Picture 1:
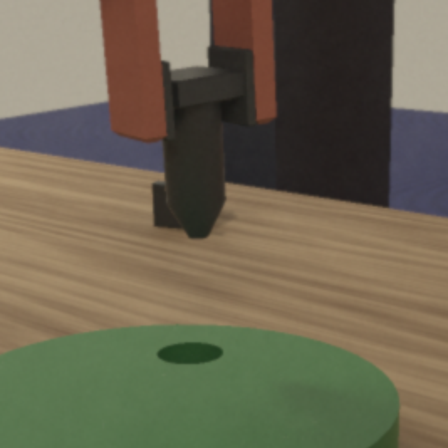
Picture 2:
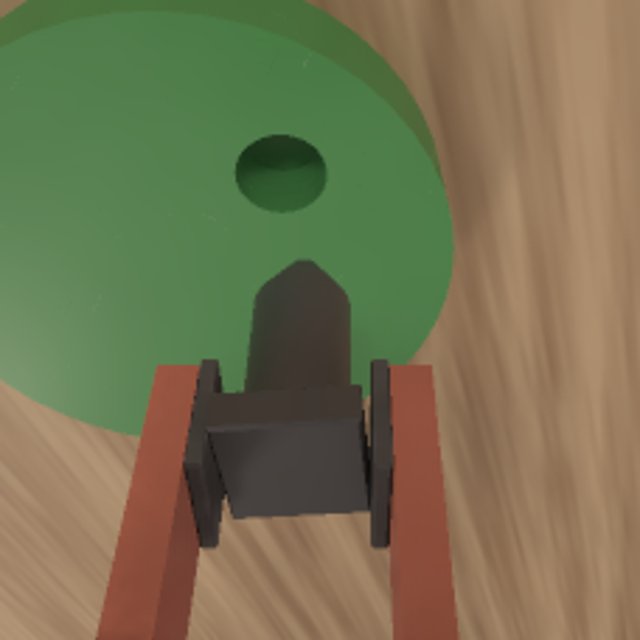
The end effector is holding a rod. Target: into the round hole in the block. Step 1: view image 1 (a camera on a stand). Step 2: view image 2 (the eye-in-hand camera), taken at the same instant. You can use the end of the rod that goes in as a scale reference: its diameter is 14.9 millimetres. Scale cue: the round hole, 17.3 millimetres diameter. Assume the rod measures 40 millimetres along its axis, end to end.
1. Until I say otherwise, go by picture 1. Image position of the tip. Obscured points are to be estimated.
(198, 236)
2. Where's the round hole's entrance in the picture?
(190, 353)
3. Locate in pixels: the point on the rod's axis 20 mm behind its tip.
(193, 157)
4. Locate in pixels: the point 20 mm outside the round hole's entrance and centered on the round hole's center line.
(187, 278)
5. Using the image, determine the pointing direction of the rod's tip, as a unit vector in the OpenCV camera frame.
[0.07, 0.93, 0.36]
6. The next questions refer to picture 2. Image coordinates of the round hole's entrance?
(281, 175)
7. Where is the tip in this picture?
(304, 271)
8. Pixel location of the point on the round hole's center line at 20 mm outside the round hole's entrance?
(279, 240)
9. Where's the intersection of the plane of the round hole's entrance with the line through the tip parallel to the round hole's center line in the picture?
(303, 169)
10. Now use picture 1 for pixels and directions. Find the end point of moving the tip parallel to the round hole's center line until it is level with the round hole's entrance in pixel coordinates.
(201, 348)
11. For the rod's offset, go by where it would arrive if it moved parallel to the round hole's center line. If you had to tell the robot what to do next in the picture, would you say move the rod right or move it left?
I'd say move it left.
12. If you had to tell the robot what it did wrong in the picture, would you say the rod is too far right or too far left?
I'd say it's too far right.
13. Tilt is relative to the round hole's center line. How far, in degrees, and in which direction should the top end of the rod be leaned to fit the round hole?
2° to the right
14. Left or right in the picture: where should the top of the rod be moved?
Right
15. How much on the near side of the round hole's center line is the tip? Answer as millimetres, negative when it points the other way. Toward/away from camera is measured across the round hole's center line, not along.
-3
